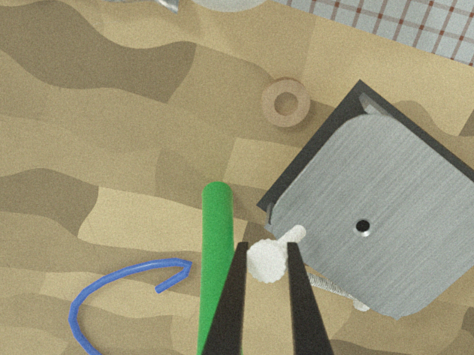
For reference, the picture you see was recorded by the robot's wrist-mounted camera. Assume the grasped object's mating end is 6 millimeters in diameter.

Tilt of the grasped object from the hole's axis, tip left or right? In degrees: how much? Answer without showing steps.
Right, 14°
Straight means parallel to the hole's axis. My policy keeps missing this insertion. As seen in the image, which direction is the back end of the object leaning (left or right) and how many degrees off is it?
Left, 14 degrees
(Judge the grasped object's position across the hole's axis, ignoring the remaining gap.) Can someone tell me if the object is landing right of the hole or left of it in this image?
It's landing left of it.
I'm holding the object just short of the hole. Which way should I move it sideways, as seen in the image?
Right.
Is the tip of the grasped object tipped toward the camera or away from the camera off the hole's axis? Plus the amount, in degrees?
Away, 14°
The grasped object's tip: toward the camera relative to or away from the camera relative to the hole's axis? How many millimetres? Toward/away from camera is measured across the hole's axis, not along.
Toward, 8 mm
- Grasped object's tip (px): (299, 231)
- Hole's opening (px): (363, 227)
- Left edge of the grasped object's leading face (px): (292, 232)
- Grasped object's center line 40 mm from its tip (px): (266, 261)
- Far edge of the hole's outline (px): (363, 233)
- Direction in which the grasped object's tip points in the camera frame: [0.34, -0.24, 0.91]
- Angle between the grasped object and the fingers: 23°
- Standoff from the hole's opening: 12 mm
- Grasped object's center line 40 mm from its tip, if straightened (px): (297, 285)
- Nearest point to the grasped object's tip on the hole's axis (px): (366, 241)
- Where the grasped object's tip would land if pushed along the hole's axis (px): (299, 218)
